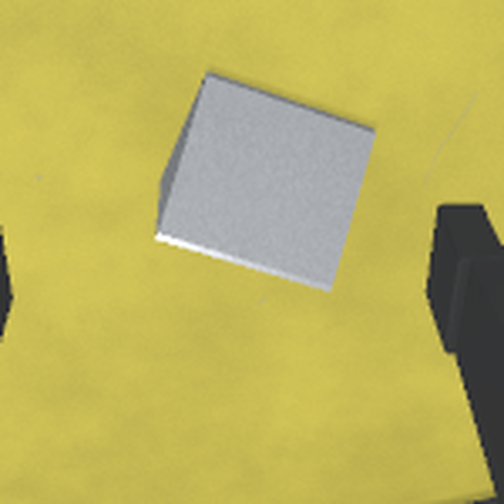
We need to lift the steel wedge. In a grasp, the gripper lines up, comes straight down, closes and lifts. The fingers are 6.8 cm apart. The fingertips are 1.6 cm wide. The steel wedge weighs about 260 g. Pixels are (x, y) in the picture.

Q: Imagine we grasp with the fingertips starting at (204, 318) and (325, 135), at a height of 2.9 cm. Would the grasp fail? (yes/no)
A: yes
